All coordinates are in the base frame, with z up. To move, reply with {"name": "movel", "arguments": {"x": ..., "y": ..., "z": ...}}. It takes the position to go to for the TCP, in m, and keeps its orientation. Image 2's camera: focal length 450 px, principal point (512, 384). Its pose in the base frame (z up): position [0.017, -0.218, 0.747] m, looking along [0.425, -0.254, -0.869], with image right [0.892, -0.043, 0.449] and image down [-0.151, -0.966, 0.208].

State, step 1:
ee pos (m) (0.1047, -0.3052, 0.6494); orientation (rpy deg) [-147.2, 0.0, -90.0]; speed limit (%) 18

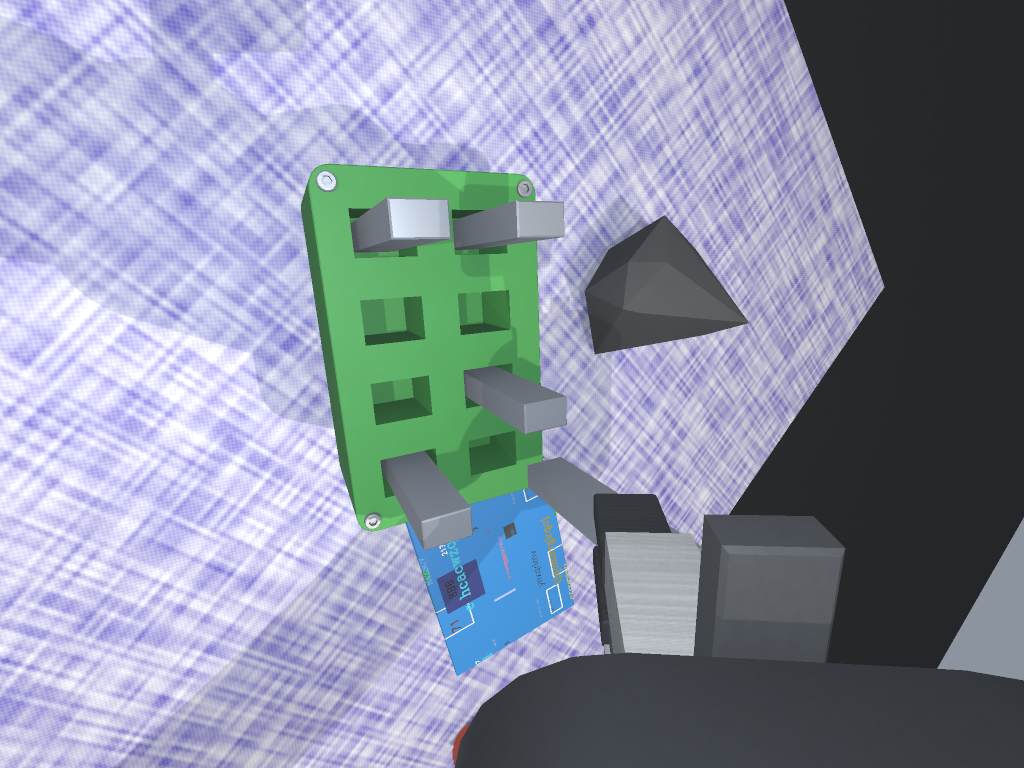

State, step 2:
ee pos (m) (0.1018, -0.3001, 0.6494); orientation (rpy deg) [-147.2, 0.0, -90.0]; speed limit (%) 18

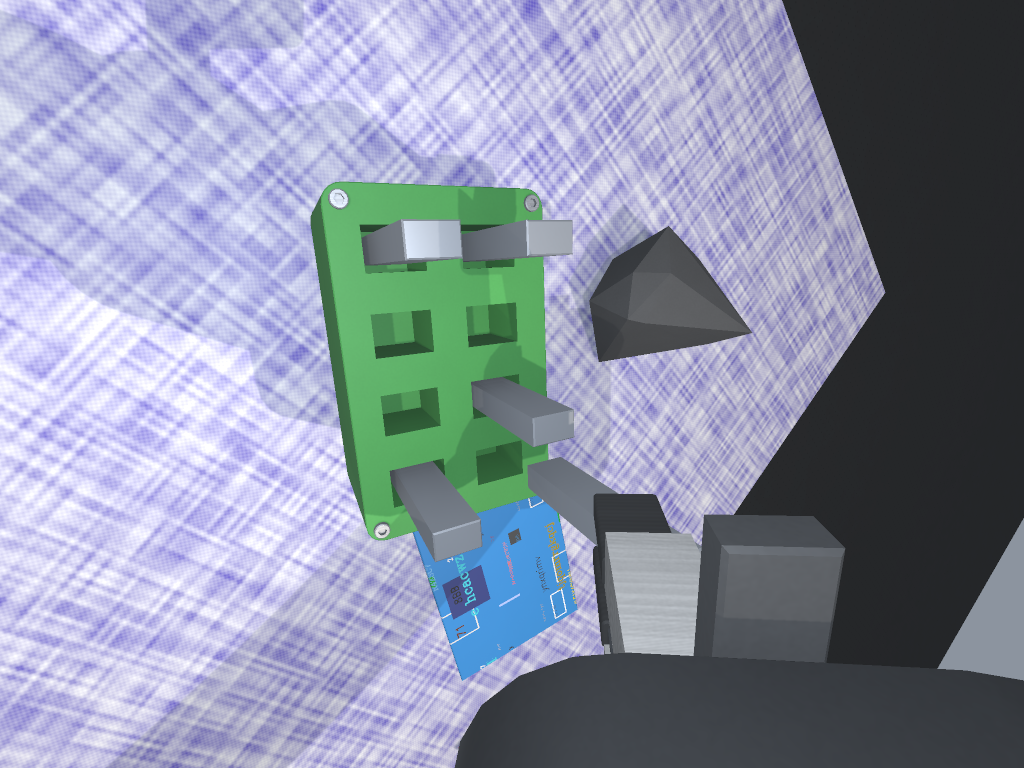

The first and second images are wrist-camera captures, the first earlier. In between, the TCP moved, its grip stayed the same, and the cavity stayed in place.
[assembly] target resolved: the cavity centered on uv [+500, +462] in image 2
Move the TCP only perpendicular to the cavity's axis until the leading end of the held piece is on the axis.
{"name": "movel", "arguments": {"x": 0.0892, "y": -0.2991, "z": 0.6494}}
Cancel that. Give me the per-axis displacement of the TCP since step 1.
(-0.0029, 0.0051, 0.0000)
